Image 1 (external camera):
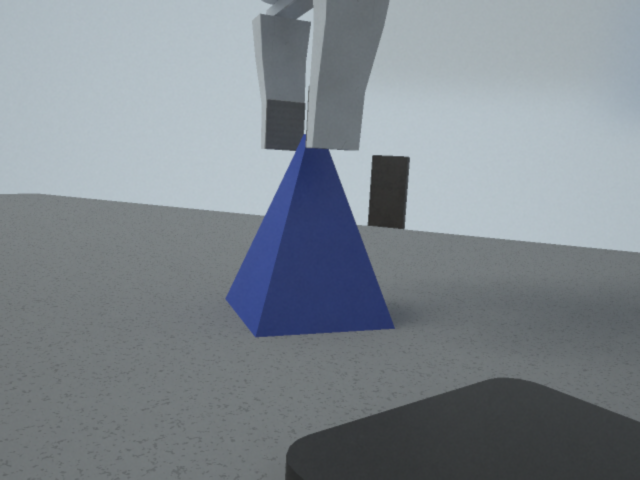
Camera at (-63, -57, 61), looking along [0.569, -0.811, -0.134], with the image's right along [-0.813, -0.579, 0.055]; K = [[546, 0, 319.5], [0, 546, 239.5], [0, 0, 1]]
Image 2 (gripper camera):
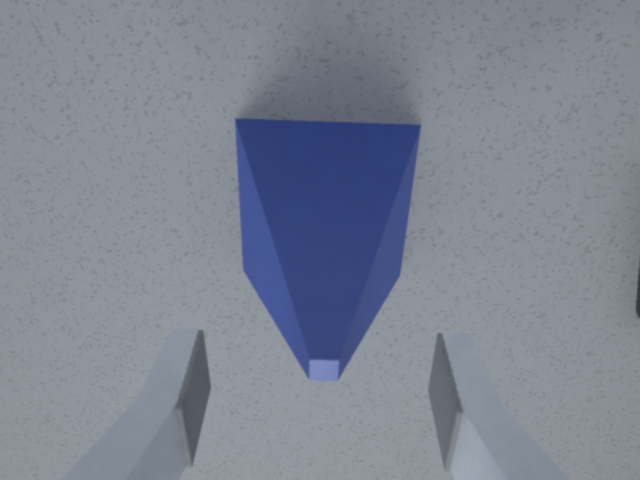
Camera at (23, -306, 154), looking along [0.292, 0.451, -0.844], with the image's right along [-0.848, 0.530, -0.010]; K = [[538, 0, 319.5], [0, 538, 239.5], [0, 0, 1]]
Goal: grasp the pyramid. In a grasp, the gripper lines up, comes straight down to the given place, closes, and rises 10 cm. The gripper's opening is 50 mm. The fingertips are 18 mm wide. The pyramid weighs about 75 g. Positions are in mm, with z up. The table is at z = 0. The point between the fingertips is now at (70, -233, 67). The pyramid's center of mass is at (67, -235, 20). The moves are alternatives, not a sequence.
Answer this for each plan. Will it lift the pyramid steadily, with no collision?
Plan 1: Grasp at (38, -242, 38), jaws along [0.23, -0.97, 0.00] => No
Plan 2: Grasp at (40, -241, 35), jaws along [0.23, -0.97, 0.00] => No
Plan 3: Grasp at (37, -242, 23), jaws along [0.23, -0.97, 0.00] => No
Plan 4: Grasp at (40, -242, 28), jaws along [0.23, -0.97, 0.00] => No
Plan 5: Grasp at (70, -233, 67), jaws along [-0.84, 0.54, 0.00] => Yes
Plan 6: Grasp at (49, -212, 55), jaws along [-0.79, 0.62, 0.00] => No
